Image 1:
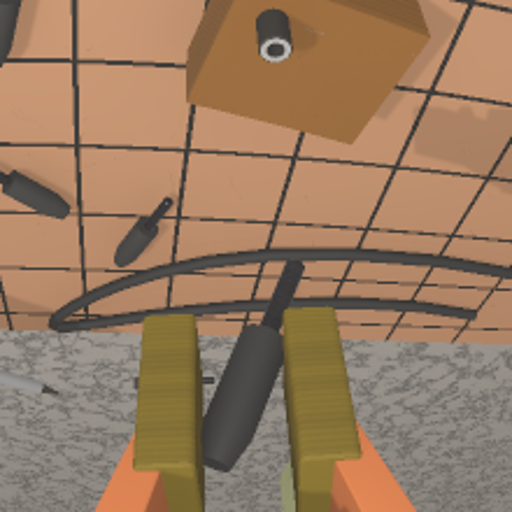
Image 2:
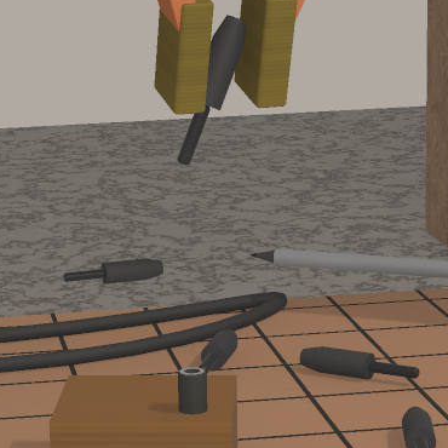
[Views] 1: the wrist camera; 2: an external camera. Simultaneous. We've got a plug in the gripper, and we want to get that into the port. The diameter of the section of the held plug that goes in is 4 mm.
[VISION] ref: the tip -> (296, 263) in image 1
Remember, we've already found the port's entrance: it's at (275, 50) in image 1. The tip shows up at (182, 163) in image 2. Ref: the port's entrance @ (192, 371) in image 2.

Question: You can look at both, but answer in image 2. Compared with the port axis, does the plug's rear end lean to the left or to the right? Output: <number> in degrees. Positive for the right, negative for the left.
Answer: 22

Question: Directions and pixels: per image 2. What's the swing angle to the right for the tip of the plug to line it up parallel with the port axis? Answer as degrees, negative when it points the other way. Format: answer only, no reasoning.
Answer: 22

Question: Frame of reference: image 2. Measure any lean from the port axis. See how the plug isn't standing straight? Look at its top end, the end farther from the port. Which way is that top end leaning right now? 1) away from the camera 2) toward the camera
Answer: 1

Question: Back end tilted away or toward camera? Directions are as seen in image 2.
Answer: away

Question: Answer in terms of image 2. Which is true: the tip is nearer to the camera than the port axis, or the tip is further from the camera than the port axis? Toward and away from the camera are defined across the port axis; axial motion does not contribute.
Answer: further

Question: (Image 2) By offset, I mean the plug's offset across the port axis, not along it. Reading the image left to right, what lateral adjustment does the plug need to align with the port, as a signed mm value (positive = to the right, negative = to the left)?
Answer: +1.3 mm

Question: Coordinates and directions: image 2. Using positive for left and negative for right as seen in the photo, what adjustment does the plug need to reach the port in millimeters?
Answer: -1.3 mm
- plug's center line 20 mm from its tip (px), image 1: (261, 347)
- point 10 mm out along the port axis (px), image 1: (278, 76)
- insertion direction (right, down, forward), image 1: [-0.07, -0.88, 0.47]
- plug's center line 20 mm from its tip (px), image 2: (207, 98)
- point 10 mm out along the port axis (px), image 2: (191, 338)
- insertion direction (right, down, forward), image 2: [0.03, 0.97, 0.24]
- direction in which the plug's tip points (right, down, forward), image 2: [-0.35, 0.93, 0.10]
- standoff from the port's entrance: 61.1 mm
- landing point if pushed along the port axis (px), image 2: (187, 367)
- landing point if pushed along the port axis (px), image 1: (275, 62)

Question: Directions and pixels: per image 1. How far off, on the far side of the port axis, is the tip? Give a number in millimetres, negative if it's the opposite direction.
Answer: 4.1
